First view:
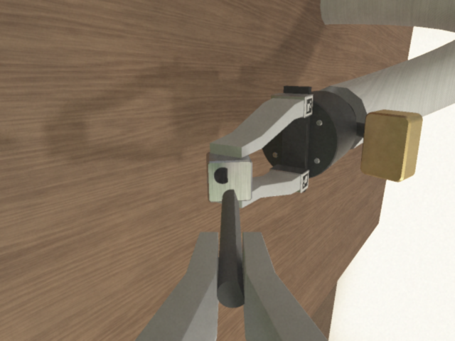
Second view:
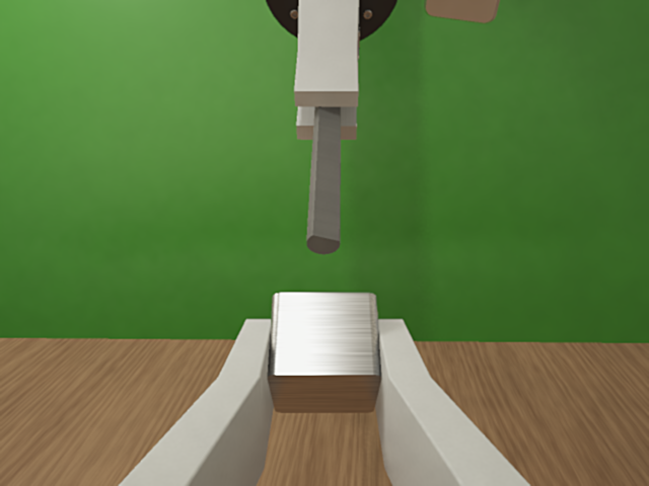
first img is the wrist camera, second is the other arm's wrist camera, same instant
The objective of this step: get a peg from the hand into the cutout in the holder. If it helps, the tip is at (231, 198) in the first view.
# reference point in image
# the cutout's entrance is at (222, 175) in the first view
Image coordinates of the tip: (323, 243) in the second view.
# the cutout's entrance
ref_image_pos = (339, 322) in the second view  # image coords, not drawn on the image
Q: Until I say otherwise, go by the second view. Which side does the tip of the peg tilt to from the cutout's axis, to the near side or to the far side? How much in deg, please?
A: near side, 4.4 degrees
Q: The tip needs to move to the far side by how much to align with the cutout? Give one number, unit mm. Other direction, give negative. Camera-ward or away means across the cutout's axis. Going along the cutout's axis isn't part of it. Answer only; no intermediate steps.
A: 3.4
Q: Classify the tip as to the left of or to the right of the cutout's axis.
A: left
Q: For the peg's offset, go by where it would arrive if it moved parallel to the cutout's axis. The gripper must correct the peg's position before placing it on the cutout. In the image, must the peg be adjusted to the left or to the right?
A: To the right
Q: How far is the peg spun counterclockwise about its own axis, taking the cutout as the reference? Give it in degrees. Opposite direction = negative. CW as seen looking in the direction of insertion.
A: 17.4
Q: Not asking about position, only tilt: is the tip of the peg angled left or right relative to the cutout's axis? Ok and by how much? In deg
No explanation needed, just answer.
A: left, 1.3 degrees
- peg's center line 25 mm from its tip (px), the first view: (231, 216)
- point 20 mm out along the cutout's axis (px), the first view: (224, 187)
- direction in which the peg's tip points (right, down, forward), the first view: [0.01, -0.28, 0.96]
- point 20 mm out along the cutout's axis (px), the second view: (338, 263)
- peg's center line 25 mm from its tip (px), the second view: (325, 187)
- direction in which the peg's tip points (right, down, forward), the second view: [-0.02, 0.76, -0.64]
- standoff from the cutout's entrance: 25.1 mm
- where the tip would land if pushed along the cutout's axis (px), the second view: (323, 317)
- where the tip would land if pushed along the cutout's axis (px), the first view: (228, 182)
